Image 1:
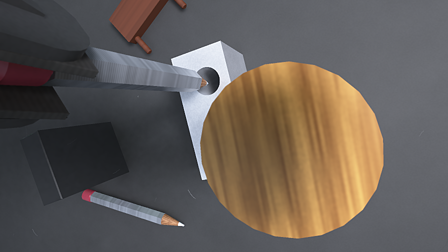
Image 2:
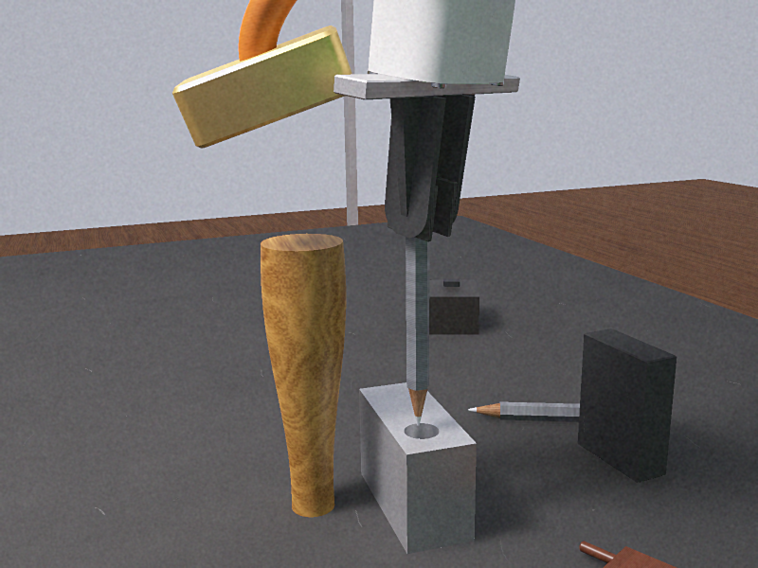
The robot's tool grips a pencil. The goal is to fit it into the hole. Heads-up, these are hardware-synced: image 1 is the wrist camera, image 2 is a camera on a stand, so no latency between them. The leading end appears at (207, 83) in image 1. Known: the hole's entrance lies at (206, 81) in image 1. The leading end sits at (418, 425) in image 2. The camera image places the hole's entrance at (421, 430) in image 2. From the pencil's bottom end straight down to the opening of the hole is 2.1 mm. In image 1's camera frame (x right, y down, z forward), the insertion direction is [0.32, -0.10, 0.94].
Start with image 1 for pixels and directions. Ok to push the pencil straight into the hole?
Yes. It's lined up and straight, so push it straight in.
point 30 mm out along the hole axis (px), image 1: (178, 76)
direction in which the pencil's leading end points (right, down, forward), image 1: [0.32, -0.10, 0.94]
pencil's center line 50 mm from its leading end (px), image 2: (417, 309)
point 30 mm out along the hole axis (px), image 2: (421, 363)
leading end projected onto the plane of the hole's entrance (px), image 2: (418, 429)
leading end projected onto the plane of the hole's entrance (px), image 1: (208, 83)
